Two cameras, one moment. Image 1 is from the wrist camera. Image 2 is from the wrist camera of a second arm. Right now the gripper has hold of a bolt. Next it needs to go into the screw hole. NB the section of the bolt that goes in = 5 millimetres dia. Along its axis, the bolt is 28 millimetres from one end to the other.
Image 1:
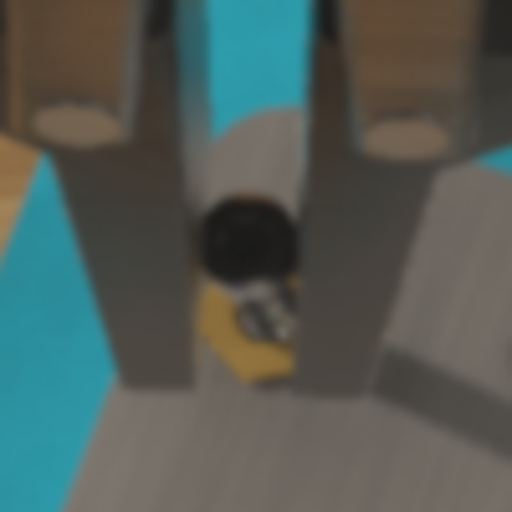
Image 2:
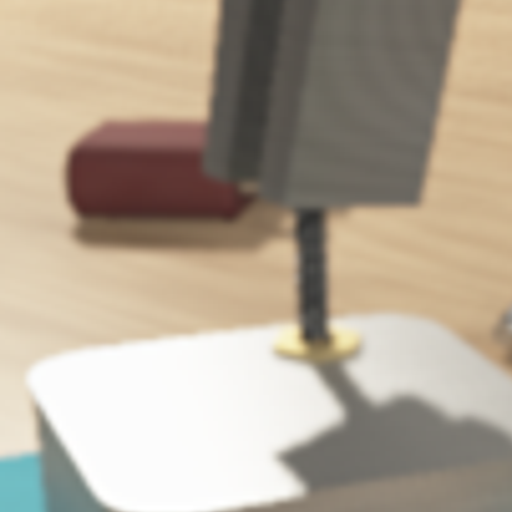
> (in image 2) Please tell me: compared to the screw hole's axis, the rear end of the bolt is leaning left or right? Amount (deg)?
0 deg
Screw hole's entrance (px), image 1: (267, 310)
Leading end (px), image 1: (268, 315)
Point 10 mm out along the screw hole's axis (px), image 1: (259, 285)
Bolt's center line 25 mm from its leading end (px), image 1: (249, 249)
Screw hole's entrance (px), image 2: (316, 338)
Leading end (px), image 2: (314, 338)
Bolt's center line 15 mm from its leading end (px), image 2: (310, 232)
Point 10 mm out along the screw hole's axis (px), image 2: (313, 268)
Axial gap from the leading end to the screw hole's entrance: 0 mm
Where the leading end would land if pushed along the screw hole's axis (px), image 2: (314, 339)
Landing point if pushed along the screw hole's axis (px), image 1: (268, 315)
